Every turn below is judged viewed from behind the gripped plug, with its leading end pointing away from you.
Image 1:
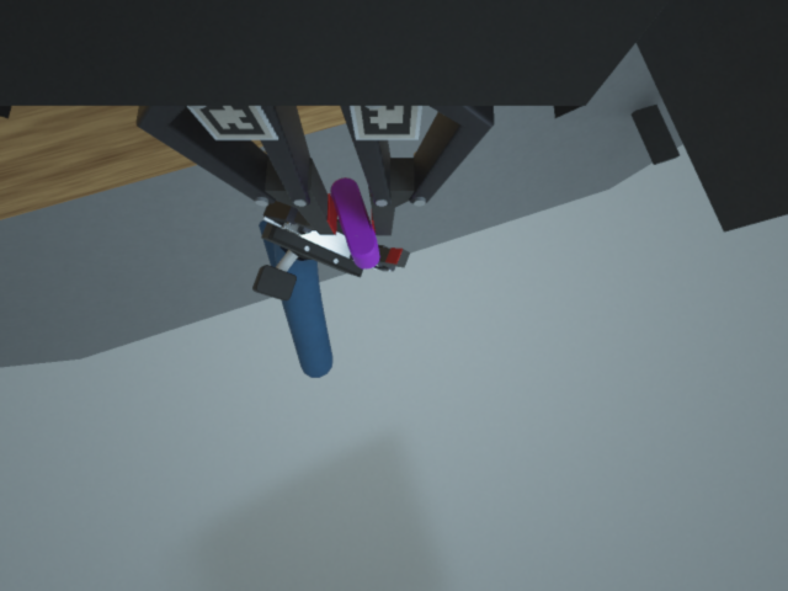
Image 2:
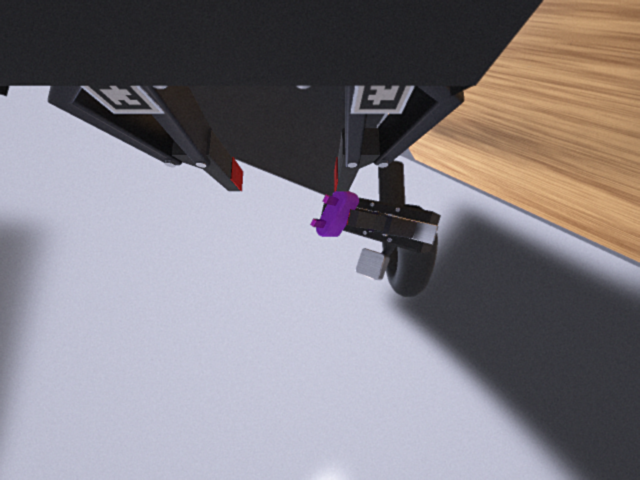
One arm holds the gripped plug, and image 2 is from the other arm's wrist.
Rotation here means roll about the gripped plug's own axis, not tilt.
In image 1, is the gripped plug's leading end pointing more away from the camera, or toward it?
Away

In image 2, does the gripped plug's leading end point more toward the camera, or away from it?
Toward

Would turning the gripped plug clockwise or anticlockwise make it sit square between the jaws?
Clockwise
